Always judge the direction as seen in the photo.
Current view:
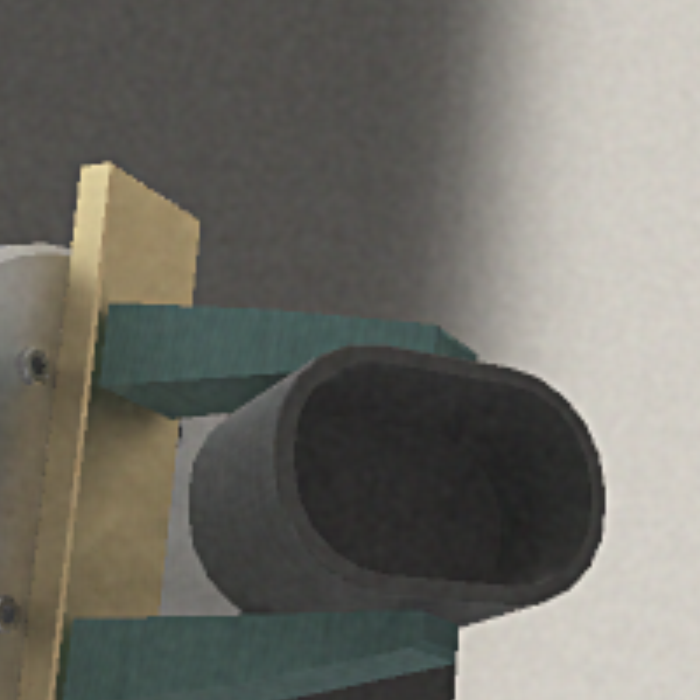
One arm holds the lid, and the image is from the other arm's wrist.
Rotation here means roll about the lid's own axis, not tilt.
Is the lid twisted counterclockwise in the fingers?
yes
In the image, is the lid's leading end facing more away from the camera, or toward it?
toward
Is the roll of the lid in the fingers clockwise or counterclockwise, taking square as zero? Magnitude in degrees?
counterclockwise, 5 degrees
